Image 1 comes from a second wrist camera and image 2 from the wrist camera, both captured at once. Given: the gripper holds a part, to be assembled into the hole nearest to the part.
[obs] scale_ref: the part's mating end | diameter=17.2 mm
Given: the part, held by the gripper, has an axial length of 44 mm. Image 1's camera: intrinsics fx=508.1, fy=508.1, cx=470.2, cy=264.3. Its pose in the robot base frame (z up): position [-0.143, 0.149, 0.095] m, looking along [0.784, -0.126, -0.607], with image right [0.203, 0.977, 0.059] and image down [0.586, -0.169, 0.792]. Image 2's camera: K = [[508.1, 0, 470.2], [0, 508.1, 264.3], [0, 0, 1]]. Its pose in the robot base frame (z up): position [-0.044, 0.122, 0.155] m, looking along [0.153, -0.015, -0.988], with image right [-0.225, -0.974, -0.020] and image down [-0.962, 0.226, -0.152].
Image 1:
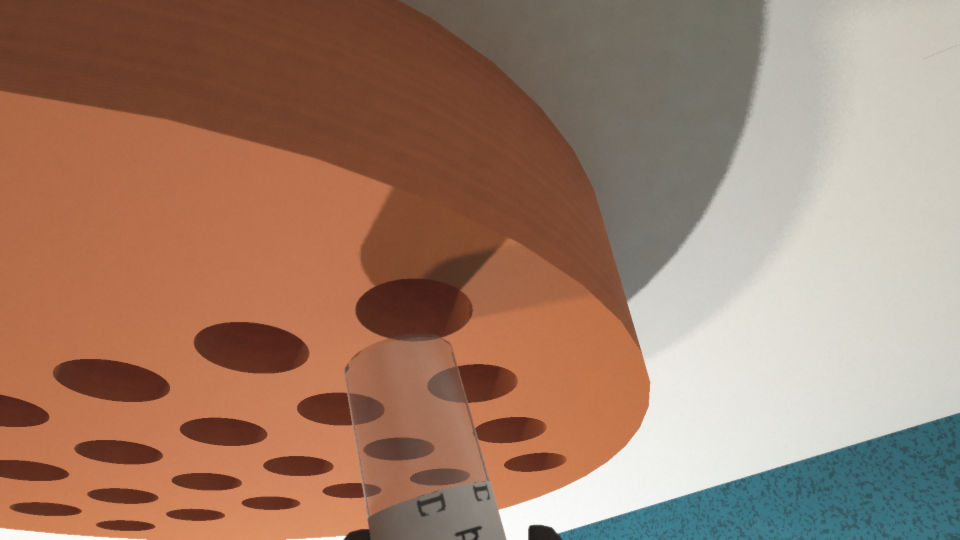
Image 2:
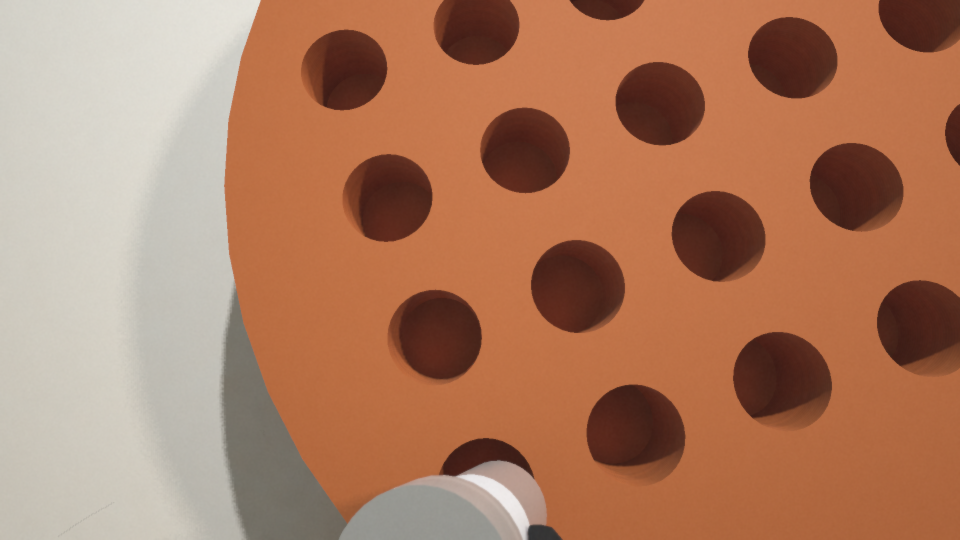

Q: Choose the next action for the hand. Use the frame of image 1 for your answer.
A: Tilt the part's tail end 13° left and 6° toward the camera, pivoting on its leading end. Shift the part 2.5 mm right and 1.0 mm away from the camera. Then push it straight in.
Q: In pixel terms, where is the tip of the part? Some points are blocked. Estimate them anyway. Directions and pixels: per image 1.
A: (398, 356)
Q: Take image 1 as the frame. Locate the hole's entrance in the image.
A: (414, 312)
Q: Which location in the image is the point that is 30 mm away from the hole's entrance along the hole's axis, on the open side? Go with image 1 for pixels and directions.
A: (412, 502)
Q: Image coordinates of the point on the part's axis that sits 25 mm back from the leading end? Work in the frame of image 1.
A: (436, 527)
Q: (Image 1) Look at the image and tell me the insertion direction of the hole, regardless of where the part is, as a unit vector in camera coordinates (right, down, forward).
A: [-0.06, -0.79, 0.61]
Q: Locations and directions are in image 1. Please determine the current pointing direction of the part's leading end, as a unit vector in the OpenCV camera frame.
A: [-0.27, -0.83, 0.49]
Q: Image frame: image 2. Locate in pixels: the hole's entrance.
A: (486, 489)
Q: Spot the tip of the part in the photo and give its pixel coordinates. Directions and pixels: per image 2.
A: (500, 510)
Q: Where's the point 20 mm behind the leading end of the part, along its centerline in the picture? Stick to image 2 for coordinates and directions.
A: (474, 536)
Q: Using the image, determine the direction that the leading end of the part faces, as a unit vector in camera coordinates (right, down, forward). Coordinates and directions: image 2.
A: [0.24, 0.26, 0.94]
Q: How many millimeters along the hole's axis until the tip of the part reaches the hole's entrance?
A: 8.7 mm
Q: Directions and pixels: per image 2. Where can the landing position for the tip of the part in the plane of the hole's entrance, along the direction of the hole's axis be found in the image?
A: (498, 496)
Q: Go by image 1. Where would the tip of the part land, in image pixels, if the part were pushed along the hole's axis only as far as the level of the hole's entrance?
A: (399, 309)
